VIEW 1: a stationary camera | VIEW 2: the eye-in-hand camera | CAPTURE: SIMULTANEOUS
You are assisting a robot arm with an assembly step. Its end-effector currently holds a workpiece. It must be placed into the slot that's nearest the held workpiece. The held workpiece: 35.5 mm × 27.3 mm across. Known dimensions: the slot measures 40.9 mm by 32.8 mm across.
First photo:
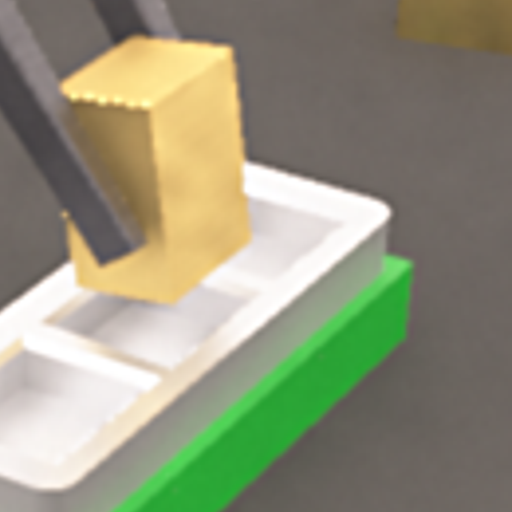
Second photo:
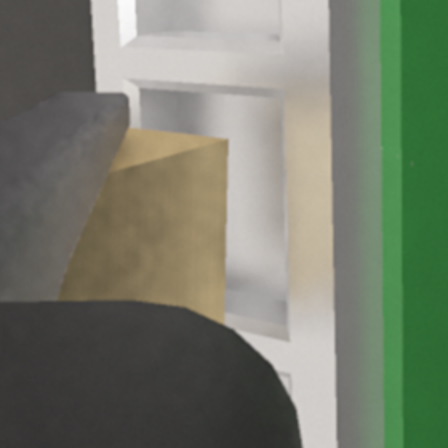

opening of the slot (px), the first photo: [152, 307]
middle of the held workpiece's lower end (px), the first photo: [164, 264]
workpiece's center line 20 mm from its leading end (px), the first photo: [155, 188]
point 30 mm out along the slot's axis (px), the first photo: [158, 194]
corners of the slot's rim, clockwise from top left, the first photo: [48, 322], [136, 255], [253, 292], [169, 362]
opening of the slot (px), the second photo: [204, 206]
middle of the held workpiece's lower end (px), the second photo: [158, 231]
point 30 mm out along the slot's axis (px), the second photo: [84, 246]
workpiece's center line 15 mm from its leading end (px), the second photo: [108, 250]
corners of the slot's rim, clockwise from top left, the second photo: [131, 89], [274, 100], [280, 329], [142, 298]
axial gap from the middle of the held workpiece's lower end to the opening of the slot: 10.9 mm
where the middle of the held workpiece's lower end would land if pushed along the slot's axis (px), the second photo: [197, 217]
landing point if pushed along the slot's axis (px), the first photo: [162, 305]

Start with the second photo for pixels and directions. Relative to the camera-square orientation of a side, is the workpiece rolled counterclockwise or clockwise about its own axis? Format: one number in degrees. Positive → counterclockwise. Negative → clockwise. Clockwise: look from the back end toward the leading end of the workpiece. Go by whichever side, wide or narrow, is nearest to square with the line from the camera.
-26

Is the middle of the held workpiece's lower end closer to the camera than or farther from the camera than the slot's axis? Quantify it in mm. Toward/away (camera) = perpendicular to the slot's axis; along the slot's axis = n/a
2.3 mm farther

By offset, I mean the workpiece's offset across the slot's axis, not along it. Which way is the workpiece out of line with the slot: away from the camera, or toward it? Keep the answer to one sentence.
It is out of line away from the camera.

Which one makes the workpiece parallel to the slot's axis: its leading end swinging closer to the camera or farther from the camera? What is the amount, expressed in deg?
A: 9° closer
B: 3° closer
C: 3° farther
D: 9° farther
A

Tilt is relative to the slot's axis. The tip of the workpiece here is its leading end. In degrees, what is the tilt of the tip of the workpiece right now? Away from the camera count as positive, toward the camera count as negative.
+9°

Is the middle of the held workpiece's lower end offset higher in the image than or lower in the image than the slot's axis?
lower

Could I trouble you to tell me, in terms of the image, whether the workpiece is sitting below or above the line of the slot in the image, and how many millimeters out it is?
Below, 1.5 mm

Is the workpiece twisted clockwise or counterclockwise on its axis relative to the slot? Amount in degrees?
2° clockwise

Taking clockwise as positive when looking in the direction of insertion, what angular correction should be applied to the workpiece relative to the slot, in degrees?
-2°

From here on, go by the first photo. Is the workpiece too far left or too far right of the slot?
right
